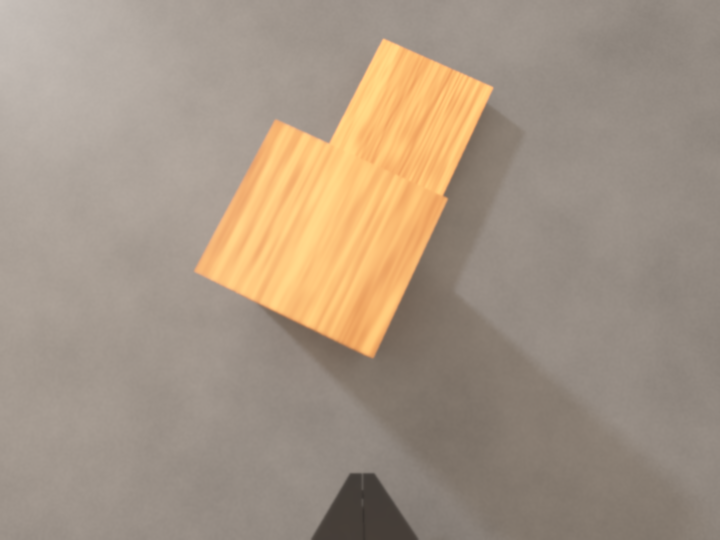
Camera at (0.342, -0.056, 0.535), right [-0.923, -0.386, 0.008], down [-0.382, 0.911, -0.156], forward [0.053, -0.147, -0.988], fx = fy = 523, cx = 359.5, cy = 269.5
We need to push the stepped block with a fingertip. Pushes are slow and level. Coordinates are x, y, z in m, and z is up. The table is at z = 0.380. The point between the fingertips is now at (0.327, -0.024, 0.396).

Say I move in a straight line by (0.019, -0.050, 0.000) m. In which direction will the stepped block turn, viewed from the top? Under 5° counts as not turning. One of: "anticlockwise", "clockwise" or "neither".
anticlockwise
